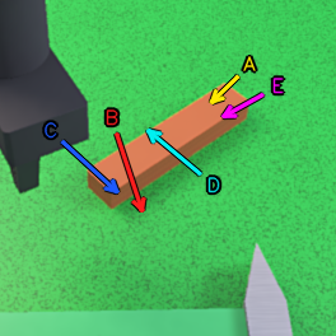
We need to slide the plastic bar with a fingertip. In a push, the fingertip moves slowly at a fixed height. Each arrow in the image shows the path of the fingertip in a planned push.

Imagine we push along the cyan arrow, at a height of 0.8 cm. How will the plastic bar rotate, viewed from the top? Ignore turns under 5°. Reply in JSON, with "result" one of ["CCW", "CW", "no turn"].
{"result": "CW"}
